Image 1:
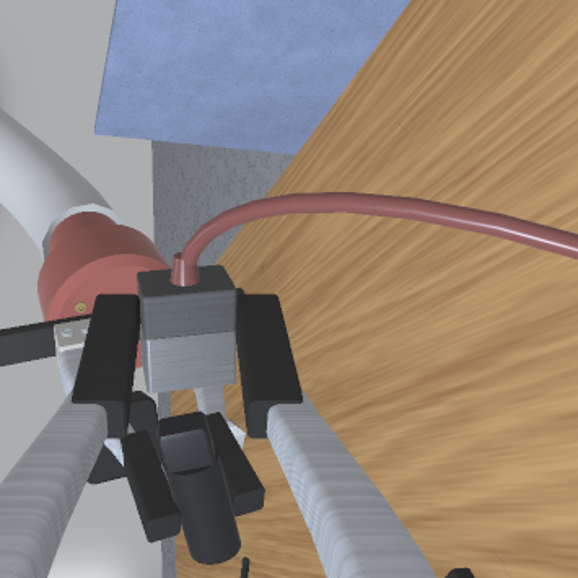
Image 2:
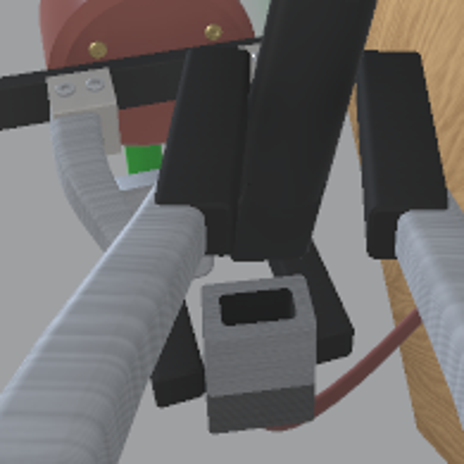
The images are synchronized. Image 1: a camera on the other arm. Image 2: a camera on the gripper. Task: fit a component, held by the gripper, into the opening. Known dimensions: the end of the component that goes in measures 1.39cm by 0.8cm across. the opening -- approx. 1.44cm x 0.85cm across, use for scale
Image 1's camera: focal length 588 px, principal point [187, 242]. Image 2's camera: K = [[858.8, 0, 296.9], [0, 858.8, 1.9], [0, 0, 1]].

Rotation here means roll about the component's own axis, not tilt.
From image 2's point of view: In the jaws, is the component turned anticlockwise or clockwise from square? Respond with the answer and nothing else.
anticlockwise
